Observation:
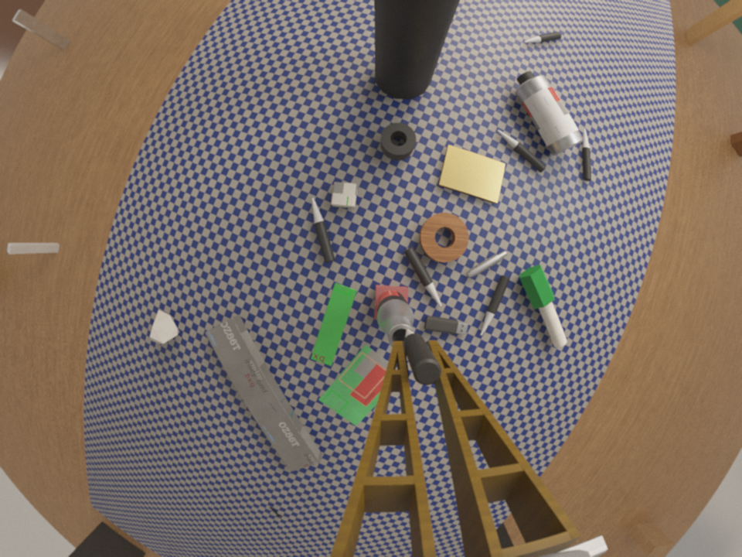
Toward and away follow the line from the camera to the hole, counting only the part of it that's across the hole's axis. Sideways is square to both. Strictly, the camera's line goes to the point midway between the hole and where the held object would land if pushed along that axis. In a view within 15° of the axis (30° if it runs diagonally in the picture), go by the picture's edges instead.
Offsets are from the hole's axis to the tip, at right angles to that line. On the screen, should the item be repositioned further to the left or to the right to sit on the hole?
It should be repositioned further to the left.
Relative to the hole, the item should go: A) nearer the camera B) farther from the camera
B
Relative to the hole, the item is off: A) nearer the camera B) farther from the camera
A
